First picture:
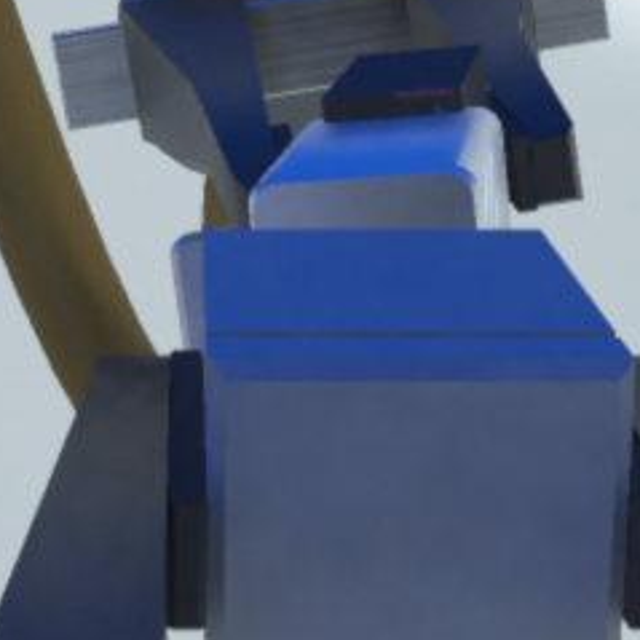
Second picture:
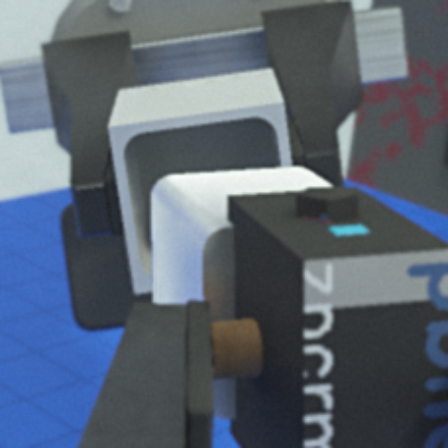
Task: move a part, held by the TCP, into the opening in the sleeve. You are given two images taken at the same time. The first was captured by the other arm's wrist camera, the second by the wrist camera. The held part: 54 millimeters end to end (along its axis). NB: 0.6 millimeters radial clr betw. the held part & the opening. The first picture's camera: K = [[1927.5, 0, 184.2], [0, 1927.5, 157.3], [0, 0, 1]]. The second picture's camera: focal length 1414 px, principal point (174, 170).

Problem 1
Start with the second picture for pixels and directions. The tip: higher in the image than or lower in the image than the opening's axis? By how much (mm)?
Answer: 0 mm
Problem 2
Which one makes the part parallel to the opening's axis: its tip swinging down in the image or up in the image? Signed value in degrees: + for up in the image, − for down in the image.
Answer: 1
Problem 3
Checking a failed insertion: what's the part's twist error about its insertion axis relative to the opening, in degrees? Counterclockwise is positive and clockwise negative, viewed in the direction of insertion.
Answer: -7°
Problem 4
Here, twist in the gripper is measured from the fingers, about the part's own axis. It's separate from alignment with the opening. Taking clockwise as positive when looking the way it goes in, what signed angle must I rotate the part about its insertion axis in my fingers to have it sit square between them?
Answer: 3°
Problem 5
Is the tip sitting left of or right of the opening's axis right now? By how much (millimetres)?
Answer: 3 mm right
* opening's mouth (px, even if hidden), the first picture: (367, 389)
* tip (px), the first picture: (370, 286)
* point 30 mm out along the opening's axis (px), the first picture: (338, 285)
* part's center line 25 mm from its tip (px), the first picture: (402, 221)
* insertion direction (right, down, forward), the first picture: [0.00, 0.21, -0.98]
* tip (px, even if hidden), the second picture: (233, 252)
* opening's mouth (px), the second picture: (208, 199)
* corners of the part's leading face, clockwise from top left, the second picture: (152, 178), (310, 168), (310, 322), (156, 336)
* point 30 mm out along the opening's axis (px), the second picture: (210, 255)
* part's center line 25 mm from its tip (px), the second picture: (289, 308)
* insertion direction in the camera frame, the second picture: [0.01, -0.22, 0.97]
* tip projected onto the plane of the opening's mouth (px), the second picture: (228, 197)
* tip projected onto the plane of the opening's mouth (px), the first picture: (405, 388)
